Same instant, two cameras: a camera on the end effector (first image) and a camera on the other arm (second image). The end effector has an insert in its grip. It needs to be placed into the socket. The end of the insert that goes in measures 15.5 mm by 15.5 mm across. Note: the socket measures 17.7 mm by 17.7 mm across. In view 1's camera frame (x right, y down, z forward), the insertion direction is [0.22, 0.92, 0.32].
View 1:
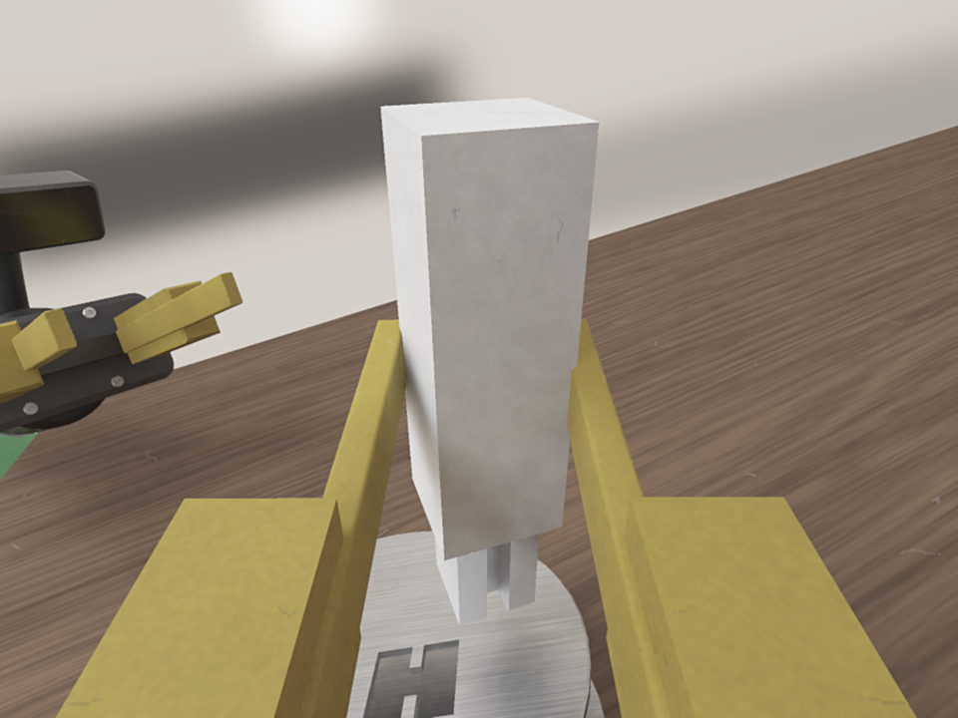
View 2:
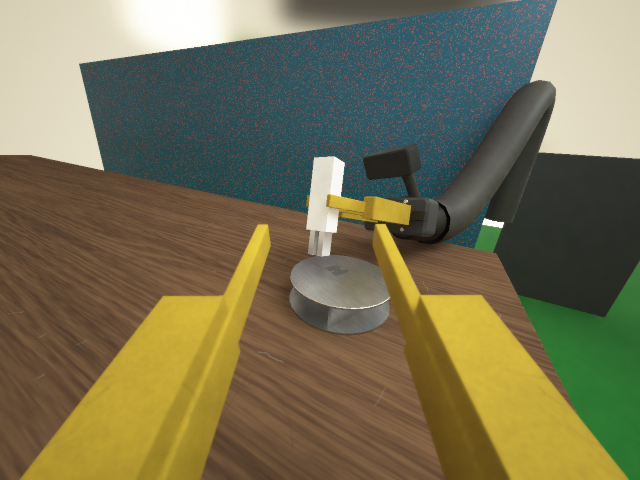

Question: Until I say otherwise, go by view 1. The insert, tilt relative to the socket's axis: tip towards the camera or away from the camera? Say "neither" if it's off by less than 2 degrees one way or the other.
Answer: away

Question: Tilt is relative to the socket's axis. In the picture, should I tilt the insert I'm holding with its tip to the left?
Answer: No

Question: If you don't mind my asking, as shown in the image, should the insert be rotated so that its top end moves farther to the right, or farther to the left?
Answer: Its top end should move 8° farther to the left.

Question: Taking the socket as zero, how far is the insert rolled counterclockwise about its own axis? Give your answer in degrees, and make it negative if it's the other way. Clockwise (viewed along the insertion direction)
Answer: 20

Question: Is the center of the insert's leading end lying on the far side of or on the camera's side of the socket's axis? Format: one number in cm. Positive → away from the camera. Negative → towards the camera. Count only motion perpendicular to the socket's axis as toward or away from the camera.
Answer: 0.53

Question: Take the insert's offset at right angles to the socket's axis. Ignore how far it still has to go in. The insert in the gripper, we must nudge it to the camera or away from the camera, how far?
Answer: To the camera, 5.3 mm.

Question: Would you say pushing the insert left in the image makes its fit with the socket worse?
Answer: No

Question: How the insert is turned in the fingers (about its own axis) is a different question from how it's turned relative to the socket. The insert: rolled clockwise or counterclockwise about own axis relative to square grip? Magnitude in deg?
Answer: 20 degrees counterclockwise
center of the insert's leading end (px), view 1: (484, 584)
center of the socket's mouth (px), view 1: (412, 680)
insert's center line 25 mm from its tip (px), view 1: (483, 494)
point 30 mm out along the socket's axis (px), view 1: (370, 555)
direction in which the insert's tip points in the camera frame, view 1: [0.01, 0.85, 0.52]
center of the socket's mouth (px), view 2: (337, 269)
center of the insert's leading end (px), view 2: (318, 254)
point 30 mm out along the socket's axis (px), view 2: (340, 240)
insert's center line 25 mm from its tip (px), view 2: (321, 229)
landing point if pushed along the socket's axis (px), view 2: (318, 265)
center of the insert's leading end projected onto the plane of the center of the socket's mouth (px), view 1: (495, 627)

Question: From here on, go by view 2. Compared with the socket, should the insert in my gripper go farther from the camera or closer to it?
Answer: It should go closer to the camera.

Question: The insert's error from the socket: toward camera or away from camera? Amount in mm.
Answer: Away from camera, 5.5 mm.
